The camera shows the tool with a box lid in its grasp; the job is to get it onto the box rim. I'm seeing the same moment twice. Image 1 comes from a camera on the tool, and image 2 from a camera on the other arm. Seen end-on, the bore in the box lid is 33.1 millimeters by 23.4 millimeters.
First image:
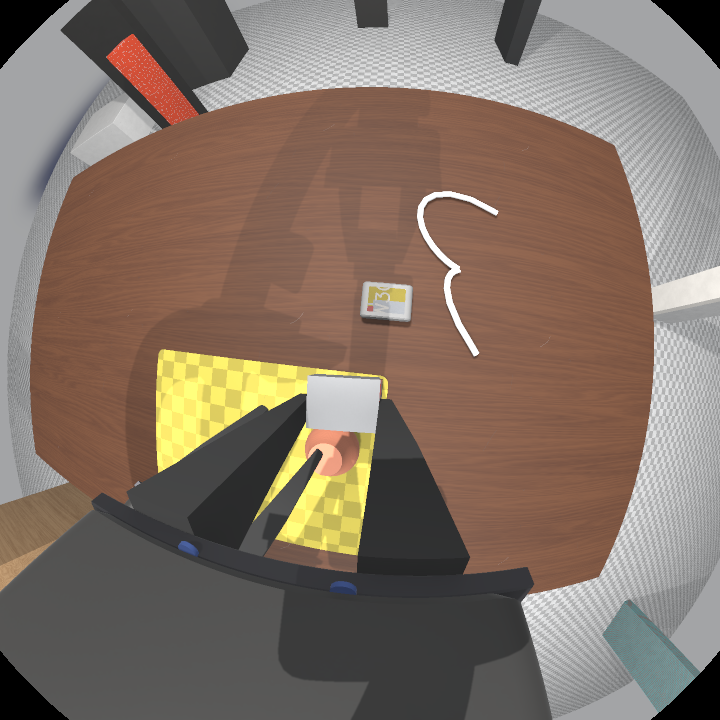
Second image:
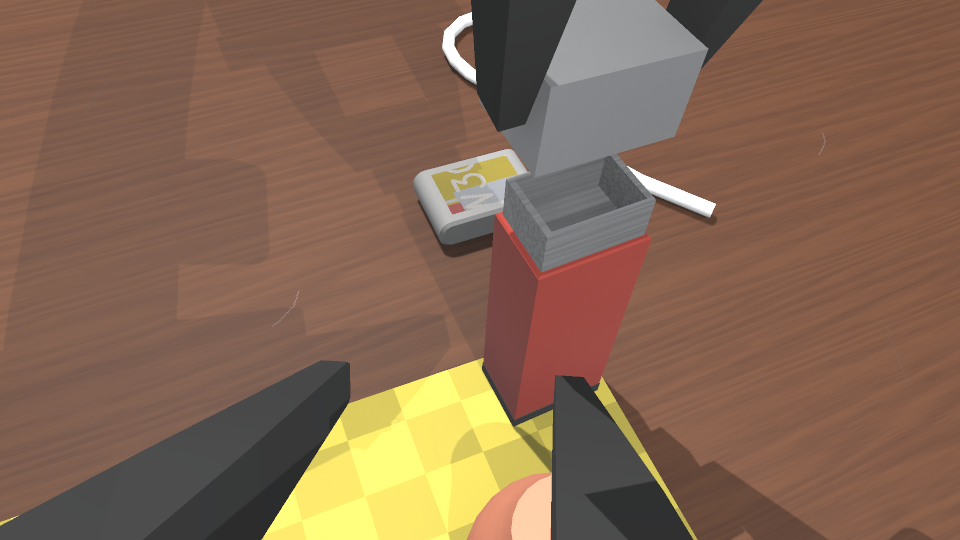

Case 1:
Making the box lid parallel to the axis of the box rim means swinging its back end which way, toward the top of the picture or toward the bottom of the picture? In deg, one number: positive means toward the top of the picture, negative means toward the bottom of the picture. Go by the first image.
1

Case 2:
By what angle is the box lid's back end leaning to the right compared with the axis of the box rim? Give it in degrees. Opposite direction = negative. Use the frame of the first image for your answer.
2

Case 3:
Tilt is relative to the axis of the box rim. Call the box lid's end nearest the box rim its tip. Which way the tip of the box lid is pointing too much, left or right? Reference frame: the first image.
It points too much to the left.

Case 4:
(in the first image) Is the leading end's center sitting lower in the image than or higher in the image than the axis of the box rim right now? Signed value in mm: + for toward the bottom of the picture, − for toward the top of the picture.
-5.4

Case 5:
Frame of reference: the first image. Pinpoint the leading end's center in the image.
(347, 398)

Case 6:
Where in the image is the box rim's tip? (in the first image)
(352, 403)

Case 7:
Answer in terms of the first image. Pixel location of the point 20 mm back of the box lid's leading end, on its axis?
(343, 403)

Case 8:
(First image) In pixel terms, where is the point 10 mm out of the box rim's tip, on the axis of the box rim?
(351, 405)

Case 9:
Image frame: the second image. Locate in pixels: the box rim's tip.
(580, 189)

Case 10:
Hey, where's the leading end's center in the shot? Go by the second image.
(575, 119)

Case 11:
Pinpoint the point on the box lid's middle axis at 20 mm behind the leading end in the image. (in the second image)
(593, 44)

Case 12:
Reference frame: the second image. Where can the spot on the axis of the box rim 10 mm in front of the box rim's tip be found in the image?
(586, 159)

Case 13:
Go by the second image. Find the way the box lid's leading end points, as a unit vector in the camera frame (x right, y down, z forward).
[-0.08, 0.61, 0.79]

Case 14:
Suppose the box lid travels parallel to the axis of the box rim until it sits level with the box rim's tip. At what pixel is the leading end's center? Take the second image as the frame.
(564, 177)

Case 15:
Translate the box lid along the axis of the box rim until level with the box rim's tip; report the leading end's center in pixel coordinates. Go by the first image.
(350, 395)
